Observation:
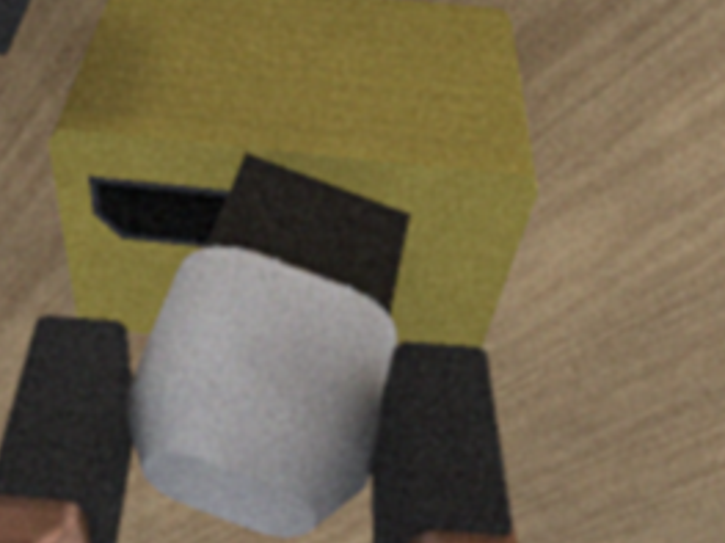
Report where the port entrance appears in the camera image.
(174, 215)

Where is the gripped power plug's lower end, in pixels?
(316, 206)

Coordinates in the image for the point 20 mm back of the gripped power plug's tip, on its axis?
(279, 327)

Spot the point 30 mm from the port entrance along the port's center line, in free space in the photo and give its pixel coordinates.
(132, 385)

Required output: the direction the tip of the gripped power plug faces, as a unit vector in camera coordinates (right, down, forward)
[0.27, -0.69, 0.67]

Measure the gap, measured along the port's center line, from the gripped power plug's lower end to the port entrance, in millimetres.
9.5

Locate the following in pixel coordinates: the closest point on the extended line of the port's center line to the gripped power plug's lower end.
(162, 263)

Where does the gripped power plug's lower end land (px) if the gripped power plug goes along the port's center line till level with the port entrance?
(321, 157)

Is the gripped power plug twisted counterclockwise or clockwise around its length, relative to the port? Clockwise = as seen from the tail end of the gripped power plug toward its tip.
clockwise

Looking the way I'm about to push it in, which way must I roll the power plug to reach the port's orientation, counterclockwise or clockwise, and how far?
Counterclockwise, 12°.

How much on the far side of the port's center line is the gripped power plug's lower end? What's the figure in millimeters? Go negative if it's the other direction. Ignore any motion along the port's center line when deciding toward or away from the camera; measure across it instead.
-15.9

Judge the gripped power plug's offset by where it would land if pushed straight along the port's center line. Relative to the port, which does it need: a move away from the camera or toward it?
away

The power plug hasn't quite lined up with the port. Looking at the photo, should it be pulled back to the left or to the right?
It should be pulled back to the left.

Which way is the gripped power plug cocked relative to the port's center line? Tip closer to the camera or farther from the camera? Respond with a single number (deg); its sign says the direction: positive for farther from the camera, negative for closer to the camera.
-1
